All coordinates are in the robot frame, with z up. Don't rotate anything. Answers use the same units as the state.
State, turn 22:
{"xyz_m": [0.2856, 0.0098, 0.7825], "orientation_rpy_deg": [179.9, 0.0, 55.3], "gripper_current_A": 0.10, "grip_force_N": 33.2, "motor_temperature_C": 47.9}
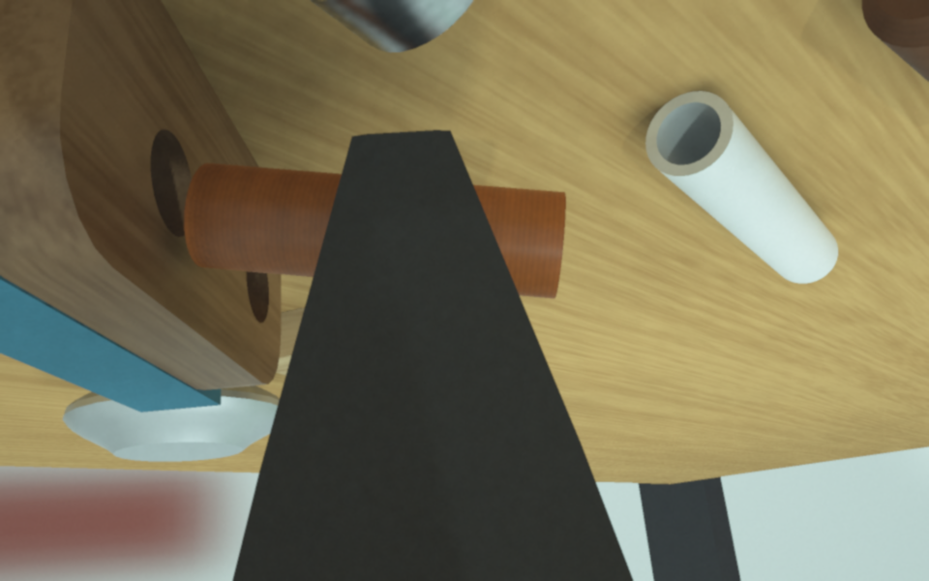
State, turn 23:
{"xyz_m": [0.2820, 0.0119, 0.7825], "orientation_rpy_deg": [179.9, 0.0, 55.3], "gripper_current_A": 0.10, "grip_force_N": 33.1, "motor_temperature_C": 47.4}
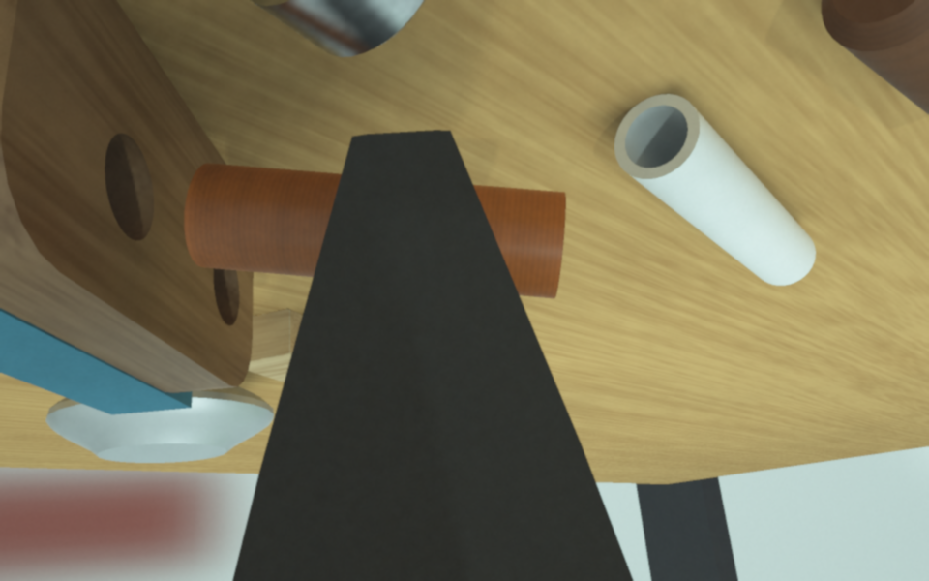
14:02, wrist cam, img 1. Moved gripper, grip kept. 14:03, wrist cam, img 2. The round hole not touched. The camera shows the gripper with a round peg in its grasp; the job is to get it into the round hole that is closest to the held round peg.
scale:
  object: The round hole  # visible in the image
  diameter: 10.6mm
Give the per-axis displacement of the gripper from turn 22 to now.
[-0.0036, 0.0021, 0.0000]

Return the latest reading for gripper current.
0.10 A
